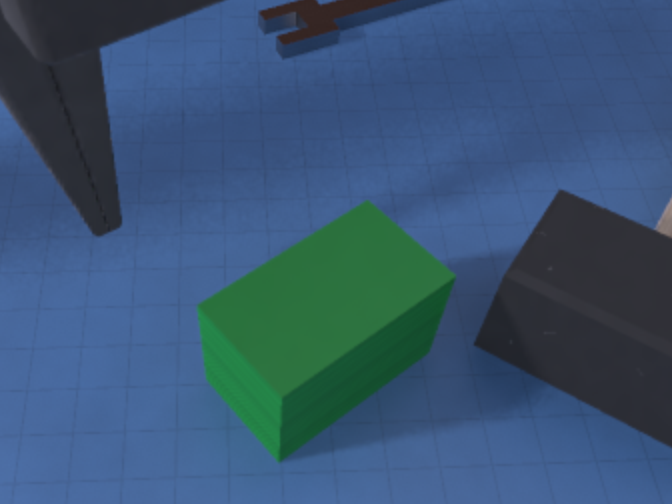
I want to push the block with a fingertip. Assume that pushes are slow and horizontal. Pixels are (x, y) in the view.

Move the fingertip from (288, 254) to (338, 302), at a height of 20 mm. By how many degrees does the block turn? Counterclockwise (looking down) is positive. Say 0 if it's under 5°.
-14
